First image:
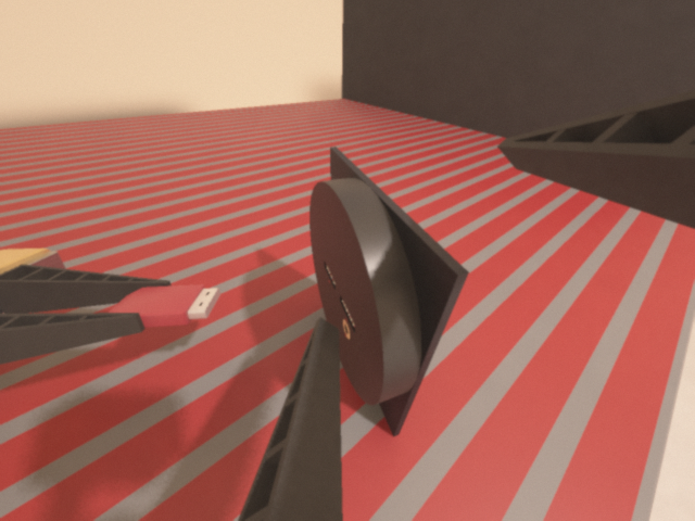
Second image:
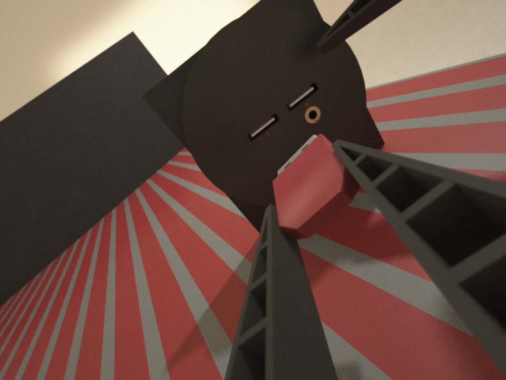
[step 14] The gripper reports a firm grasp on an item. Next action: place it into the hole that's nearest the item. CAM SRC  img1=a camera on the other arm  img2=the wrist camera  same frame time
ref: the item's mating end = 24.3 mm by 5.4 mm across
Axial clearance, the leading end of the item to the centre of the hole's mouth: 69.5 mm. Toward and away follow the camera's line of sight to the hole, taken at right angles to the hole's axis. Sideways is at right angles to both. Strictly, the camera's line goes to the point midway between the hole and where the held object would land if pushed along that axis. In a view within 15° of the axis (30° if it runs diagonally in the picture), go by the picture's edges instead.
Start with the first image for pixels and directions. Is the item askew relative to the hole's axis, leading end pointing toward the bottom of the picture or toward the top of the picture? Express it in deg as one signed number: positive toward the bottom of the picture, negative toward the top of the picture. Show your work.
Leading end at [213, 302]
30 mm back along its center line: [157, 305]
If it were straight, that would be at [153, 315]
The difference has a component of 9.3 px toward the top of the picture
At about 1.8 px/mm, that's 9.3 / 1.8 = 5.2 mm
Its tail end leans asin(5.2 / 30) = 10° that way, so its leading end points toward the bottom of the picture
So: +10
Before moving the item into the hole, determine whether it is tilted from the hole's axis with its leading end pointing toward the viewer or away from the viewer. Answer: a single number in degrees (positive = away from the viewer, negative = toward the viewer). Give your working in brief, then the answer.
Leading end at [213, 302]
30 mm back along its center line: [157, 305]
If it were straight, that would be at [153, 315]
The difference has a component of 3.8 px away from the viewer
At about 0.79 px/mm, that's 3.8 / 0.79 = 4.8 mm
Its tail end leans asin(4.8 / 30) = 9° that way, so its leading end points toward the viewer
So: -9
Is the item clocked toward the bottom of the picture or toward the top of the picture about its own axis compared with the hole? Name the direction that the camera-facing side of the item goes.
up
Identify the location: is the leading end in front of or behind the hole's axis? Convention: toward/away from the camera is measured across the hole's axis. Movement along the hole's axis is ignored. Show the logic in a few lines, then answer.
The first image: leading end at [213, 302], hole at [329, 274]
The second image: leading end at [298, 157], hole at [263, 127]
Let g be the gap along the axis, d the offset away from the first image's camera, and s the offset downward in the first image
s ≈ 0.9 mm
In the first image it looks 69.0 mm out along the axis: 0.98 g + 0.2 d = 69.0
In the second image it looks 4.1 mm across the axis (down is positive): 0.95 d - 0.31 s = 4.1
Solving: g = 69.5 mm, d = 4.6 mm
So: behind
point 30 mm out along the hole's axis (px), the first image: [282, 285]
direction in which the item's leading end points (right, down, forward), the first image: [0.99, -0.04, 0.13]
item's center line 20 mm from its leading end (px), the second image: [306, 175]
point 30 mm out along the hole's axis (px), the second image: [275, 134]
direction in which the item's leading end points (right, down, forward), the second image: [0.00, -0.46, 0.89]
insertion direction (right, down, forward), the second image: [-0.20, -0.33, 0.92]
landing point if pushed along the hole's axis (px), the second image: [263, 134]
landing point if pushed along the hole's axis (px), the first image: [328, 276]
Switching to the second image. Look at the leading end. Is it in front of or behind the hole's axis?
behind
